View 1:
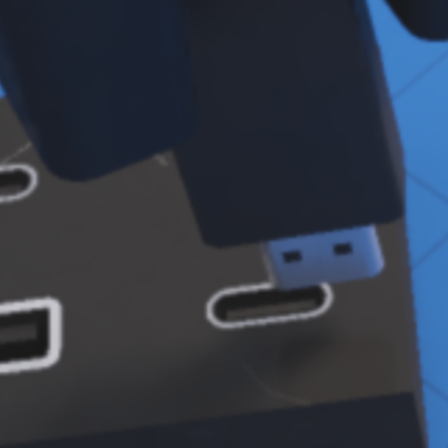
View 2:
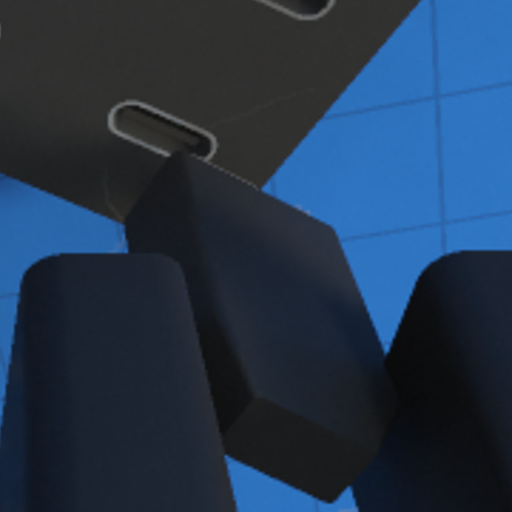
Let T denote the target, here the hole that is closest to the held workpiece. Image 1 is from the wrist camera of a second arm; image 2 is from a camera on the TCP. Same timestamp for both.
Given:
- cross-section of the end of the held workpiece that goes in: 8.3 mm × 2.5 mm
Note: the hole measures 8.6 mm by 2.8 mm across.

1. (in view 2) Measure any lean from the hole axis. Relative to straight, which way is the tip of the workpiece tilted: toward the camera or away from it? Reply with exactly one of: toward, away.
away

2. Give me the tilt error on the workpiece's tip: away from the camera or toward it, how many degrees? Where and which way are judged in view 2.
Away from the camera, 10°

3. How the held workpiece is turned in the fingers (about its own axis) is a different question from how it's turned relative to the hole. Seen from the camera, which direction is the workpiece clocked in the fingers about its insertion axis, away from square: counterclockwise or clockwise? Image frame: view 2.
clockwise

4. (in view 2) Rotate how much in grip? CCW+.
+27°

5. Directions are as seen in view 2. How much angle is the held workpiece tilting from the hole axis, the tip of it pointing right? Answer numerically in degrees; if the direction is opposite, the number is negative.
-4

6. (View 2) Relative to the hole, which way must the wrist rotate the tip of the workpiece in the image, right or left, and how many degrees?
Right, 4 degrees

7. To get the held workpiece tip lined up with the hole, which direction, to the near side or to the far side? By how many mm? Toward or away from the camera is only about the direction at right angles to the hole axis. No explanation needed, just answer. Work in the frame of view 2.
3.2 mm to the near side

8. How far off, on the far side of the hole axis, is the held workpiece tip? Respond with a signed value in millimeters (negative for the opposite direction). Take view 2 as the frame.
3.2

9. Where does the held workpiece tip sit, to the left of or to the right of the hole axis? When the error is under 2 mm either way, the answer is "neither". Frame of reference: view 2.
Right

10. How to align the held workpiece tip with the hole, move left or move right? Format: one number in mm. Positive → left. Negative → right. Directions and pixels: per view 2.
3.5
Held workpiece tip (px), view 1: (327, 274)
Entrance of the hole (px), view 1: (269, 303)
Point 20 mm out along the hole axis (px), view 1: (219, 127)
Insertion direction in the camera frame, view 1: [0.10, 0.61, 0.79]
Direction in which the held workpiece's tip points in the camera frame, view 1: [0.17, 0.73, 0.66]
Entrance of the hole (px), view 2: (162, 133)
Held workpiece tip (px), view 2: (214, 181)
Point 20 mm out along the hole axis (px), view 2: (180, 304)
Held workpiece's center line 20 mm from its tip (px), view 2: (255, 317)
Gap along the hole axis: 3.0 mm
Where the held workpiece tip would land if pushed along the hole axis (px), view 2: (211, 158)
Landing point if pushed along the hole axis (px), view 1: (333, 298)
